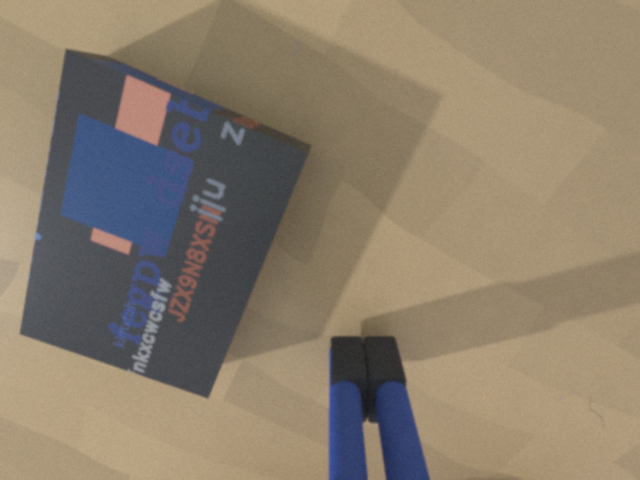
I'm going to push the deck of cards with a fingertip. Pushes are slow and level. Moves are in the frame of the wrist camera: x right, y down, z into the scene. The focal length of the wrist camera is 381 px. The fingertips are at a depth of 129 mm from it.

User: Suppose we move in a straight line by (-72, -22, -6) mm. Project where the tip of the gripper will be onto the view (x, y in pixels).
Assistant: (141, 296)

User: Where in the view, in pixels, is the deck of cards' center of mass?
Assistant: (161, 242)

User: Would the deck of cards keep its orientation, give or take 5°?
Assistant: No.

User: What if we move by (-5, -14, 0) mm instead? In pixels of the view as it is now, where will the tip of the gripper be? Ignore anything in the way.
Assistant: (346, 317)
